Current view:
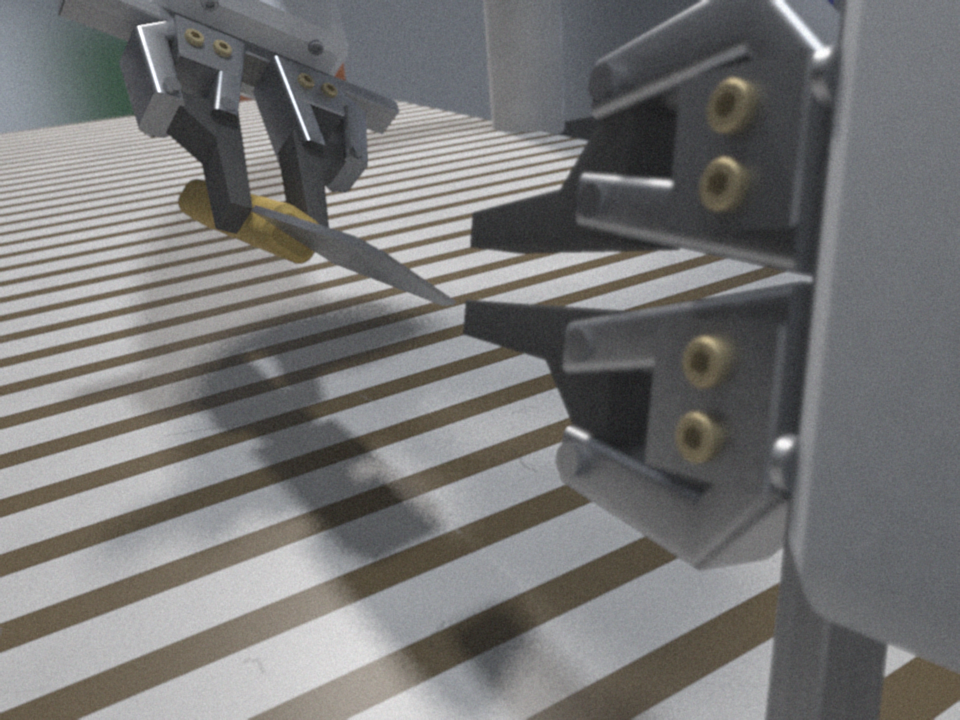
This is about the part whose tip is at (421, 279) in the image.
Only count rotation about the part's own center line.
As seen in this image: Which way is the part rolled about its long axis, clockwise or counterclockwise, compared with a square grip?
clockwise

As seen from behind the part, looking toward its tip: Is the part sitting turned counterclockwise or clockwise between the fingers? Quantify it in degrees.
17° counterclockwise
